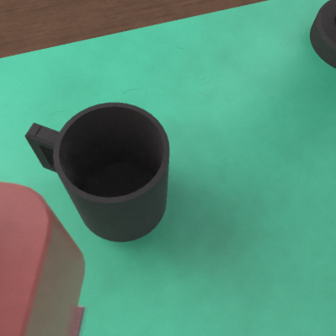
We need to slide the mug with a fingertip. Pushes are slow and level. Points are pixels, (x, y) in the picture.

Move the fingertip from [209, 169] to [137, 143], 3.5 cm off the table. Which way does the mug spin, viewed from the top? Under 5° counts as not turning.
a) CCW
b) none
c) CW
a
